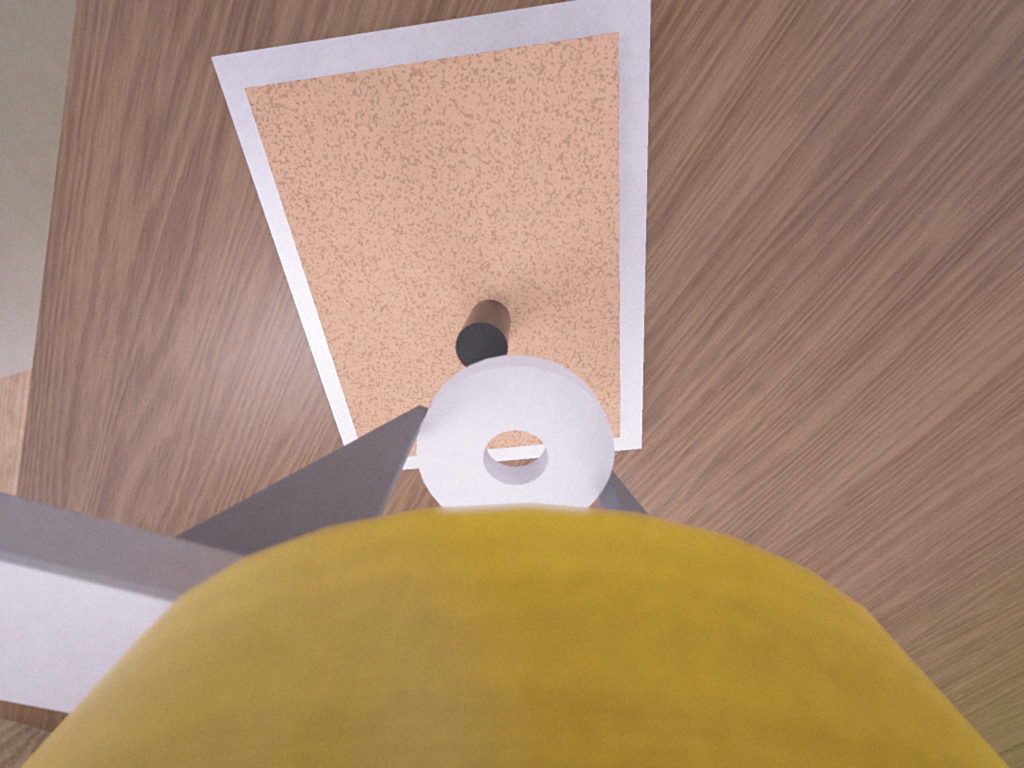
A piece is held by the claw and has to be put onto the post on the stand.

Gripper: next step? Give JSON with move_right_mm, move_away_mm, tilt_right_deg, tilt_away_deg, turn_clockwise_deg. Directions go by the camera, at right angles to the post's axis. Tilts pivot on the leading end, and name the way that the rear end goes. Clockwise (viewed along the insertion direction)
{"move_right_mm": -13.3, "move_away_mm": -18.3, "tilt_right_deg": -1, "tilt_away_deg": 0, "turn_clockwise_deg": 0}
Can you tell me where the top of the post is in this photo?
[481, 348]
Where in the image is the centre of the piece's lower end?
[515, 441]
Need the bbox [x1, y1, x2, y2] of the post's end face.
[455, 322, 508, 372]
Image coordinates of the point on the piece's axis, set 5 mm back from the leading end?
[515, 451]
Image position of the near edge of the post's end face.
[484, 322]
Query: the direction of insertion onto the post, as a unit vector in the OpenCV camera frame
[0.01, -0.40, 0.92]
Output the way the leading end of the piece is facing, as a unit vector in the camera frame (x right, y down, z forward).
[0.00, -0.39, 0.92]
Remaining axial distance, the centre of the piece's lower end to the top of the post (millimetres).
21 mm
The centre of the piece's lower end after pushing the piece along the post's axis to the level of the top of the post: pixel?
[516, 406]
